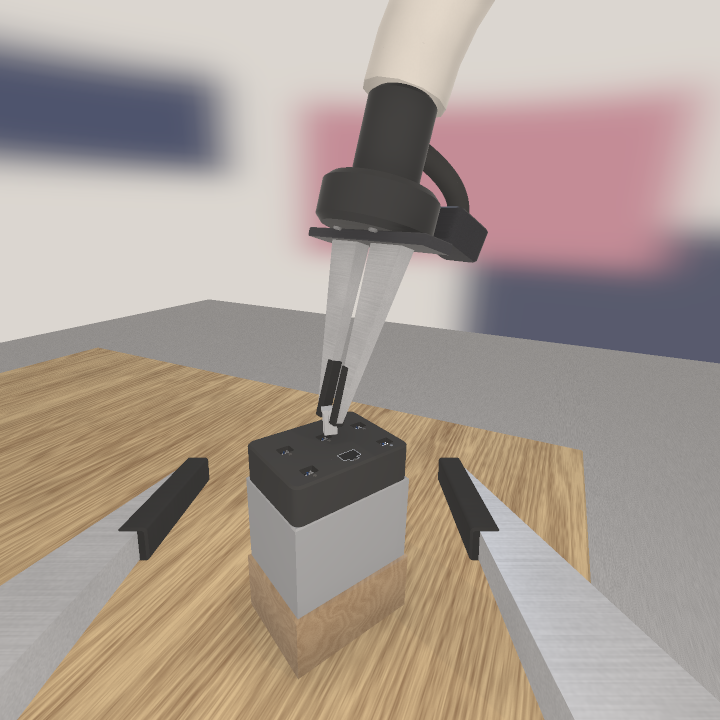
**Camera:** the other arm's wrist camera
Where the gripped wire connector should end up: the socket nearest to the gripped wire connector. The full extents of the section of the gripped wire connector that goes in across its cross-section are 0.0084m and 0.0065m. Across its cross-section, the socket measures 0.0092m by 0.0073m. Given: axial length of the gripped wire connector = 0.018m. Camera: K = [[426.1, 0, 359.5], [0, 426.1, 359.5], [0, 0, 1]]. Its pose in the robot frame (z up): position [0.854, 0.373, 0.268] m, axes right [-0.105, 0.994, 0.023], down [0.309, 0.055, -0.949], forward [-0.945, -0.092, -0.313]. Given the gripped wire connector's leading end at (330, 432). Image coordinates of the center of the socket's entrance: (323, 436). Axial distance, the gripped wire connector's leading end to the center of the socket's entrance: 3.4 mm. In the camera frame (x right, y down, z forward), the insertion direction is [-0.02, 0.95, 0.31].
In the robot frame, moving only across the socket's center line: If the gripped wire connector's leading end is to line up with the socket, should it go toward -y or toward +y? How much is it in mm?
-y, 4 mm
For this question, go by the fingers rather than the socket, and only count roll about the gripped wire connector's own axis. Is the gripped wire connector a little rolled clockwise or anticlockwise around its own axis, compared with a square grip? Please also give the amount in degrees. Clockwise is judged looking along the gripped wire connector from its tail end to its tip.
Can't tell exactly from this view: somewhere between 32° clockwise and 4° anticlockwise. I'd look again from closer, or from another side.
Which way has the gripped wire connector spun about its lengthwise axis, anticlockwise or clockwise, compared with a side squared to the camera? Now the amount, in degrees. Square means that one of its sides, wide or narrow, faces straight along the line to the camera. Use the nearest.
Unclear from this view: probably between 10° clockwise and 26° anticlockwise. I'd look again from closer, or from another side.
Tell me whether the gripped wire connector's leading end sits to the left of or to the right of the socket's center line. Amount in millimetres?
right, 4 mm
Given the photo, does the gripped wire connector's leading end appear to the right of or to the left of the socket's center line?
right
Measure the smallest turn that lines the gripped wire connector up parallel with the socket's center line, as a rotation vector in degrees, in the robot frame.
[-2, 0, 0]
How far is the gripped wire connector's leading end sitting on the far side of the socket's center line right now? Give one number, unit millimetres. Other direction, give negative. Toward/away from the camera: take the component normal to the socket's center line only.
-1
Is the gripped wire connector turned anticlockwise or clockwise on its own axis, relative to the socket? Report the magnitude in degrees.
Hard to tell from this view: probably between 54° clockwise and 18° clockwise. I'd look again from closer, or from another side.
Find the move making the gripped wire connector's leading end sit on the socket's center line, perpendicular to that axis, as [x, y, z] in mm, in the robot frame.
[-0.1, -4.3, 0.0]
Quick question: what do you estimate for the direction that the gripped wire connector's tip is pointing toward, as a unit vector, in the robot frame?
[0.01, 0.04, -1.00]
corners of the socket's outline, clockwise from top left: (314, 436), (326, 432), (332, 437), (320, 441)
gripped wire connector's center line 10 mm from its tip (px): (329, 418)
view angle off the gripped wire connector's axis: 63°
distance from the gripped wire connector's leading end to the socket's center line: 4 mm
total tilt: 2°
